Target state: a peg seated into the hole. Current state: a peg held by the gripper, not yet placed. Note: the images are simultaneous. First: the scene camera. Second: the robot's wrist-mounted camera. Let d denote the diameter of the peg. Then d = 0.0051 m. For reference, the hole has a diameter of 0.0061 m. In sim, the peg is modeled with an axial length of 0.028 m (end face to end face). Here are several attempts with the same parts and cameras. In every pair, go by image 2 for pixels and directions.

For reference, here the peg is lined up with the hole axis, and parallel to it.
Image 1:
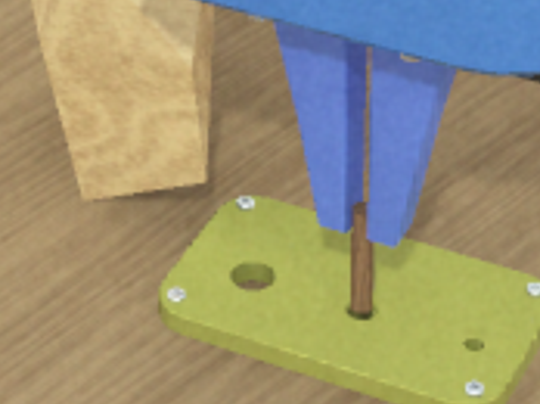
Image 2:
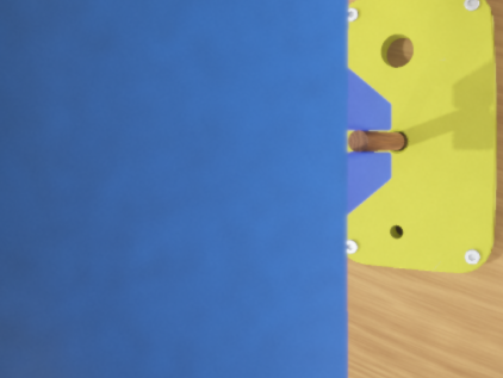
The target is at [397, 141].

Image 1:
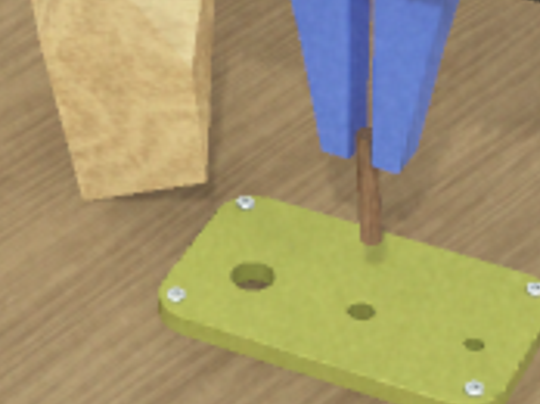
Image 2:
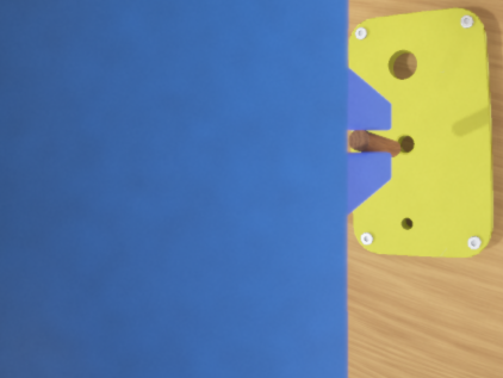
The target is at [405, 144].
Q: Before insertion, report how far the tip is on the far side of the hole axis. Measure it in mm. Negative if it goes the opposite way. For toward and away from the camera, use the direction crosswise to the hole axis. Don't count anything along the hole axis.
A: -2.0
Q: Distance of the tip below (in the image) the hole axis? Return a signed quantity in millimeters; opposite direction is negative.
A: 1.3

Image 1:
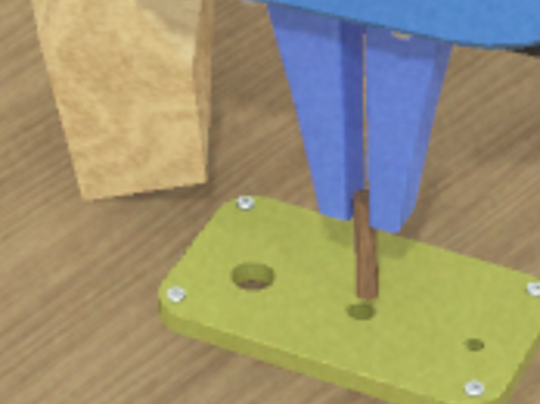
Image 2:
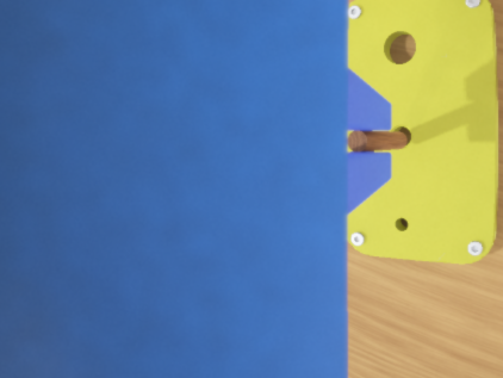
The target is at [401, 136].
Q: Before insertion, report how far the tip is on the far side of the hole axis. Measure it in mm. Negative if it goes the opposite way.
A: -0.7
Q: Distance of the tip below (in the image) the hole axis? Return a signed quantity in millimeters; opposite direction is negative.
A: 1.1

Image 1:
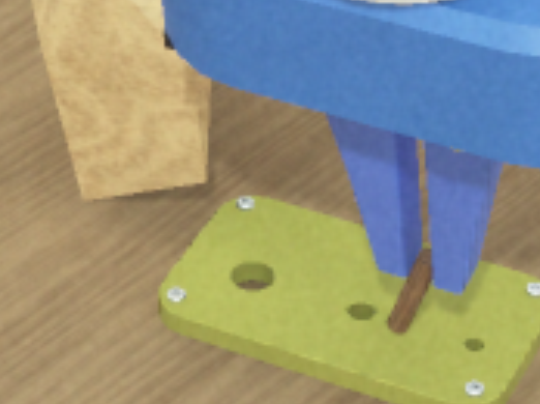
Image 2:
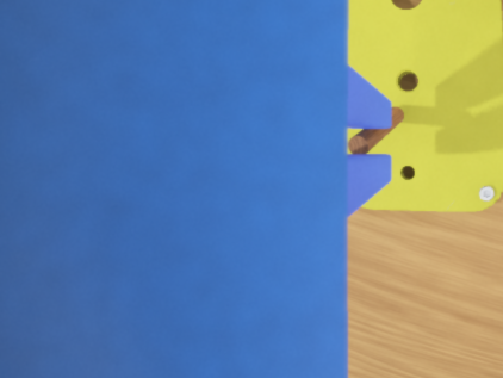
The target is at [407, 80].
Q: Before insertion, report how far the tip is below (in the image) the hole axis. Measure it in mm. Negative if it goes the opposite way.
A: 10.1
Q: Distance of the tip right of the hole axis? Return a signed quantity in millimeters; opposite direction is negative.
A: -3.3

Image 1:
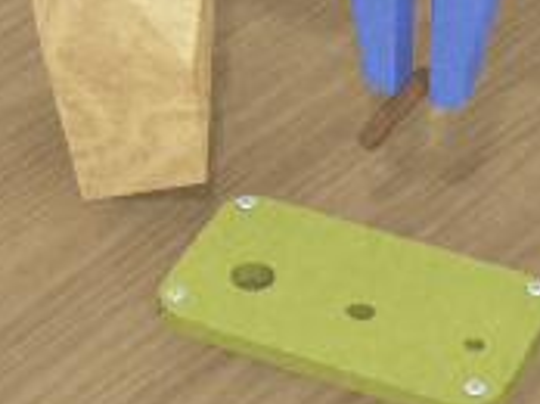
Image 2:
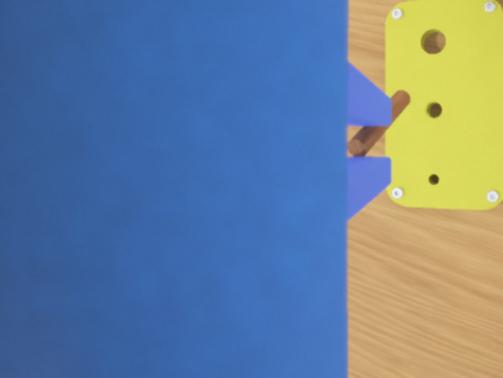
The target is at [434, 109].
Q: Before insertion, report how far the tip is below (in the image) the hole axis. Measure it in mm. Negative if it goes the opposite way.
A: 0.0
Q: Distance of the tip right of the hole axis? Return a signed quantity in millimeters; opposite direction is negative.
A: 1.8
